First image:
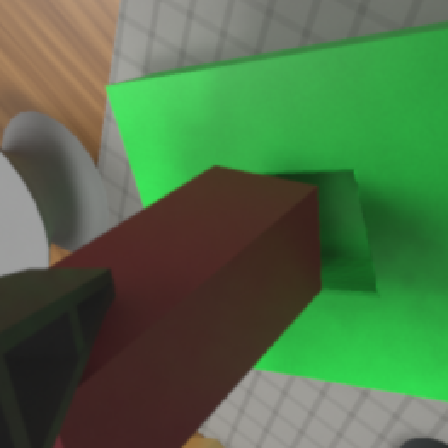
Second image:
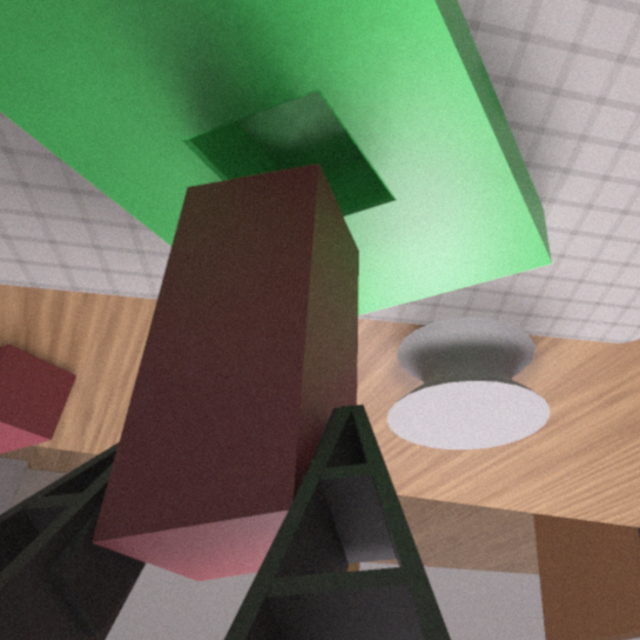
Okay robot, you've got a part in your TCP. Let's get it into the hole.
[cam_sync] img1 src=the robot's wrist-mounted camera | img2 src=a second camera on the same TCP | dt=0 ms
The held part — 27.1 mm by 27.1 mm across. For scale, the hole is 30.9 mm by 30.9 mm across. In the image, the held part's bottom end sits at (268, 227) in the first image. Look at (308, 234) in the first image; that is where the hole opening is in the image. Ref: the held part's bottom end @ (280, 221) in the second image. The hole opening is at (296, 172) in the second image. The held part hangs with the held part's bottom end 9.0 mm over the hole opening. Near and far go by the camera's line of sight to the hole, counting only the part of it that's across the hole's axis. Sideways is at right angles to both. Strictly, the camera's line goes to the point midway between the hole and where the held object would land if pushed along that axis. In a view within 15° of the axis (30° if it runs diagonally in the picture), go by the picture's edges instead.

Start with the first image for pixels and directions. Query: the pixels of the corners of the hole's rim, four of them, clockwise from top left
(243, 176), (352, 172), (376, 294), (272, 286)
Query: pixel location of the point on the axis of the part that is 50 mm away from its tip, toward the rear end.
(106, 364)
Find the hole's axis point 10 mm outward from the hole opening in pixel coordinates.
(286, 252)
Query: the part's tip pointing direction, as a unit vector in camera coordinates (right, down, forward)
[0.47, -0.45, 0.76]
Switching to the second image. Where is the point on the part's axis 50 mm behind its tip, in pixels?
(253, 434)
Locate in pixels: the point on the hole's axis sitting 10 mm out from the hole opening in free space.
(290, 204)
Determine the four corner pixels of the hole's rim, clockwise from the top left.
(187, 141), (317, 93), (392, 198), (279, 234)
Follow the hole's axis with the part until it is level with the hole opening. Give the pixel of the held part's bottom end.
(286, 192)
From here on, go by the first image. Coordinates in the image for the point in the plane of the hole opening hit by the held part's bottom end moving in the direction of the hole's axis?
(289, 213)
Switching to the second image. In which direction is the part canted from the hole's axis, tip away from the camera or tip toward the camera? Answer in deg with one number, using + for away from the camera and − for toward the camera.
2
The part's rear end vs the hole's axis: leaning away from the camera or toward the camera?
Toward
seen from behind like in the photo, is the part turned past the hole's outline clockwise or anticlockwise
clockwise
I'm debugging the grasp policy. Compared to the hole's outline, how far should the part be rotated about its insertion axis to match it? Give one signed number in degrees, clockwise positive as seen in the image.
-13°
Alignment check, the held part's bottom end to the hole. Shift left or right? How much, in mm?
Right, 1.2 mm
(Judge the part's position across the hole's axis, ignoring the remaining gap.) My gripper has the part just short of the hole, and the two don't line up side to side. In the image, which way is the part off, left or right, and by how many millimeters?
Left, 1.2 mm
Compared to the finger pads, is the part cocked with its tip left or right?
Left
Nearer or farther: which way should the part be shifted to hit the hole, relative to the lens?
Nearer
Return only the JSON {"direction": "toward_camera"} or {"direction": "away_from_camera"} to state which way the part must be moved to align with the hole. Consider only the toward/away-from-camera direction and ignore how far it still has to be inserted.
{"direction": "toward_camera"}
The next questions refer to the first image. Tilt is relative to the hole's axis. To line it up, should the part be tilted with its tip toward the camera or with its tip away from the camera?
Tilt it 2° with its tip away from the camera.
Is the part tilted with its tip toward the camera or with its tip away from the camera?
It's tilted 2° with its tip toward the camera.
